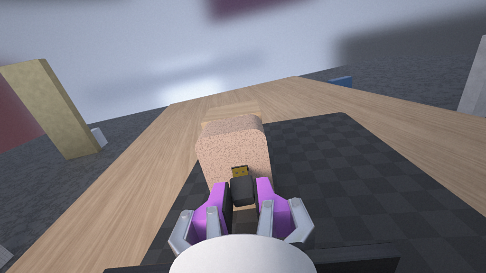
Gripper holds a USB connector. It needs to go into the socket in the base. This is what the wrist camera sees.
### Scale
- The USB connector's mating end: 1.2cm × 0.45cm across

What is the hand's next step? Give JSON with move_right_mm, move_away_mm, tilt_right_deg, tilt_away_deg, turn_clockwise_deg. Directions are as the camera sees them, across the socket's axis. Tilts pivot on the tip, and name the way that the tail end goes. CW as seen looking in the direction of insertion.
{"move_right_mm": 0.2, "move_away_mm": 1.4, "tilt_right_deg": -7, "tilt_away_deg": -8, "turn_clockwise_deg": -2}
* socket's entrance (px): (240, 169)
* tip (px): (239, 169)
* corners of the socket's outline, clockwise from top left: (231, 167), (246, 165), (248, 170), (233, 172)
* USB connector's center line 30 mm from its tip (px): (244, 200)
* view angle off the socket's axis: 36.3°
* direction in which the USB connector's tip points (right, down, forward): [-0.11, -0.55, 0.83]
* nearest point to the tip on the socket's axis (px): (239, 170)
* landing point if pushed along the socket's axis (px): (239, 167)
